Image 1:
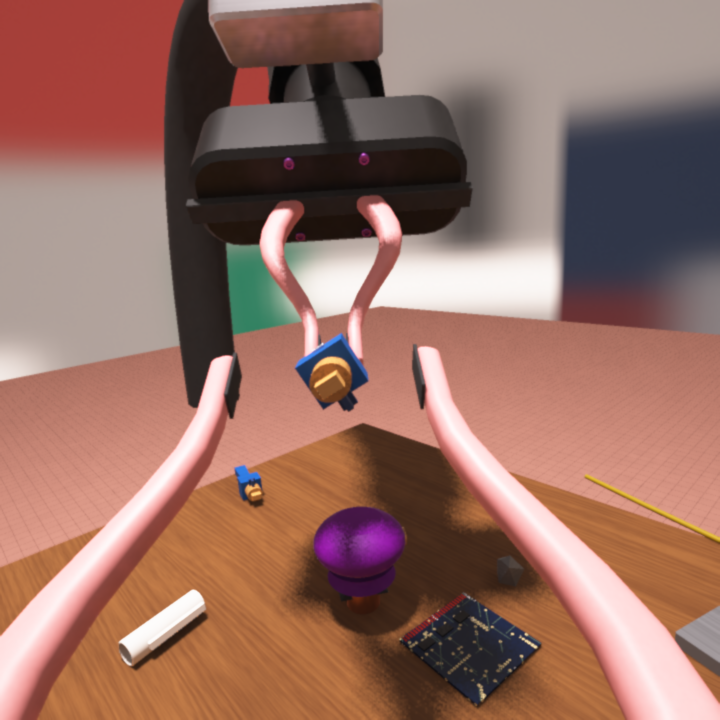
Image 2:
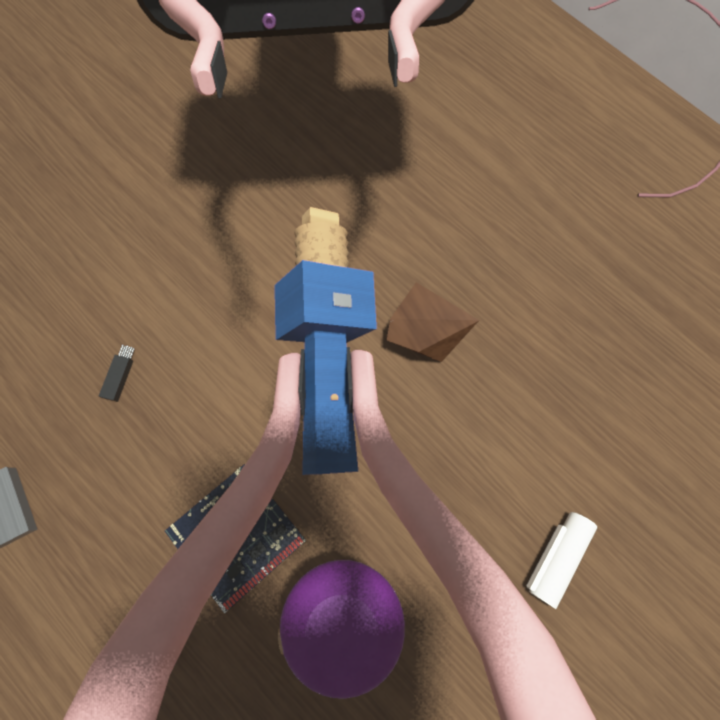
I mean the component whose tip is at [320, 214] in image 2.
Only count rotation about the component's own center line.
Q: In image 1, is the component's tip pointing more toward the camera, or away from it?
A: toward
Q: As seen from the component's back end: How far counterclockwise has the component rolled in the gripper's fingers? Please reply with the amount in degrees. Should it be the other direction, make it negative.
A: -29
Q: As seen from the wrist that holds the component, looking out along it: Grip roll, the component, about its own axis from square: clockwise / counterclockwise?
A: clockwise
